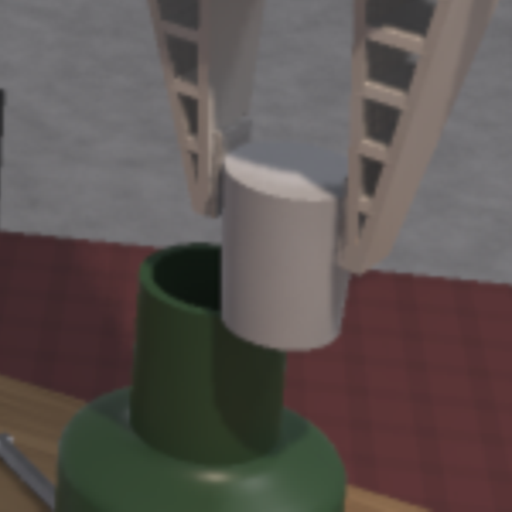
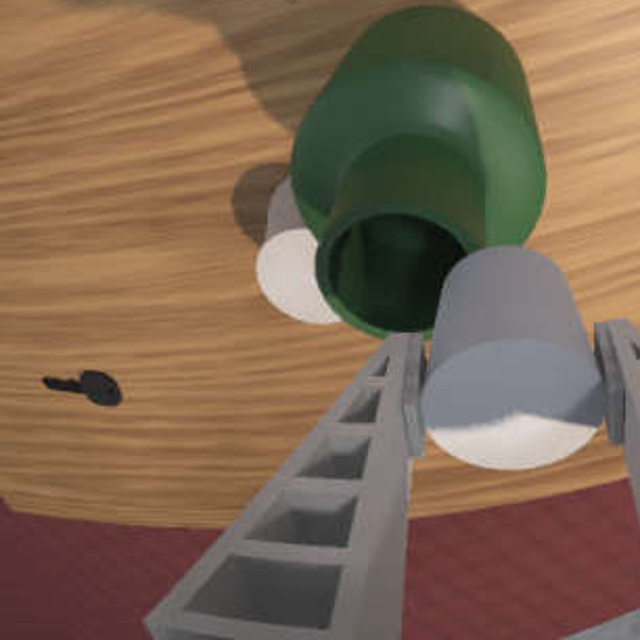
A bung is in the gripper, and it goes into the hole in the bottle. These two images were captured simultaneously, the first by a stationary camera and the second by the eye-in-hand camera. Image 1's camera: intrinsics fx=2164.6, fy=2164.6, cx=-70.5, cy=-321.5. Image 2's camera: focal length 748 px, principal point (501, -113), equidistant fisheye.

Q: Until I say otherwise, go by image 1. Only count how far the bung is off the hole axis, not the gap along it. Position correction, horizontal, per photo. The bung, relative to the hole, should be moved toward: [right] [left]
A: Left
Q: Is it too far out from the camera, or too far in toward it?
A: Too far in toward the camera, 17 mm.
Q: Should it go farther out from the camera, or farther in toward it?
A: Farther out from the camera, 17 mm.
